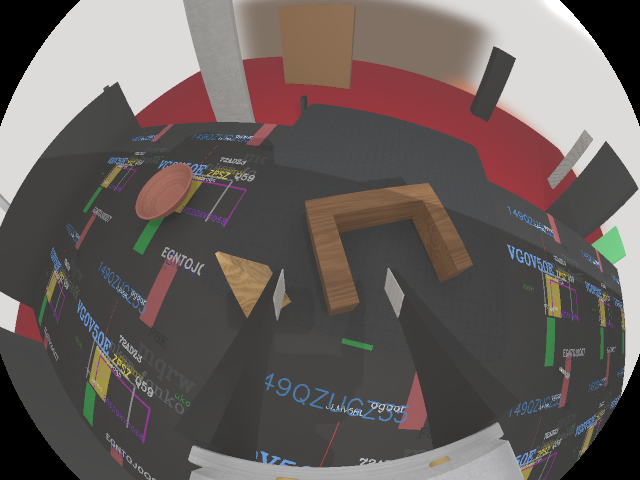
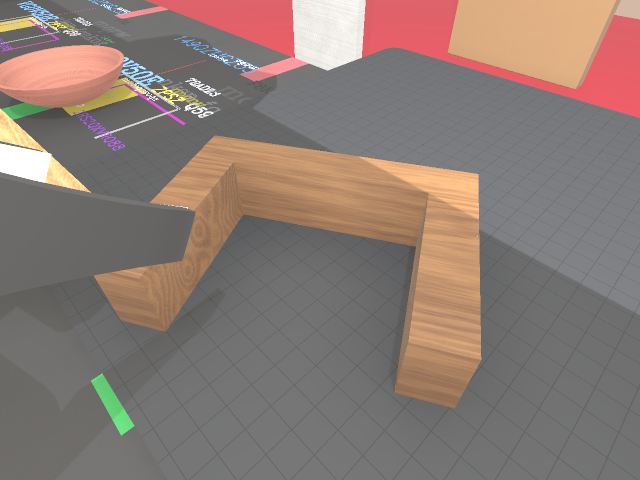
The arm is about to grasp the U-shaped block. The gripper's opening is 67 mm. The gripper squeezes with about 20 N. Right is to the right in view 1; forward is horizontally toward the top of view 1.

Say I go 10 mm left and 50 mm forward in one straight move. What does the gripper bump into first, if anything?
Nothing
